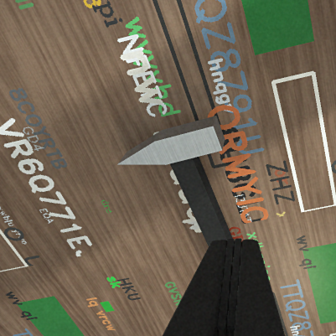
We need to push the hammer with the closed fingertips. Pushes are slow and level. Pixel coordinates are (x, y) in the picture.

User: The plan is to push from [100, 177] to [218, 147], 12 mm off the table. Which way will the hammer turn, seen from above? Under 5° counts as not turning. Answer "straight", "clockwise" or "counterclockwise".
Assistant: counterclockwise
